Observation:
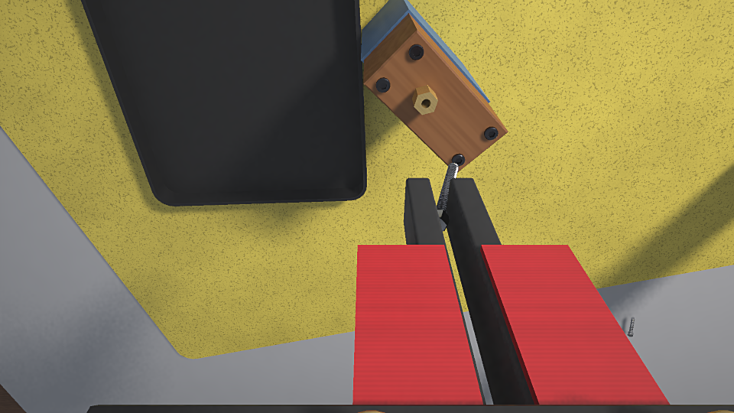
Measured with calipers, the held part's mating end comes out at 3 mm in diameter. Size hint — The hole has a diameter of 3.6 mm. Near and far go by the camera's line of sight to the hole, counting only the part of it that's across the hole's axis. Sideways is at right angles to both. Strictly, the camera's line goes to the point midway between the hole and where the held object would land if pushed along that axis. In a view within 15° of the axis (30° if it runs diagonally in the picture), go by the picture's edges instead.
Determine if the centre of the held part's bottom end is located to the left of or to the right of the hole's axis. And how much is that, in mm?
right, 2 mm

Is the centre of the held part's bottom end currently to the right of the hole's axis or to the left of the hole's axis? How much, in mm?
right, 2 mm

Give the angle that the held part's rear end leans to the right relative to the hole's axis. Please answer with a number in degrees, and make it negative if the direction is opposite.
-20

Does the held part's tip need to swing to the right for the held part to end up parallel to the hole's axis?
no
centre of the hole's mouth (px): (426, 103)
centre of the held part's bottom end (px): (453, 166)
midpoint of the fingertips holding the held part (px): (437, 201)
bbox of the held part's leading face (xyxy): [448, 162, 458, 170]
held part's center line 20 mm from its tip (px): (440, 212)
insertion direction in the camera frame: [0.00, -0.55, 0.84]
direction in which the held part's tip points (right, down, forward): [0.31, -0.64, 0.71]
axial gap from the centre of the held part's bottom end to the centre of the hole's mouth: 52 mm
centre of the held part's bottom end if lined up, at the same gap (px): (447, 166)
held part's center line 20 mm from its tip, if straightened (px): (467, 205)
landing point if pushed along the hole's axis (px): (430, 103)
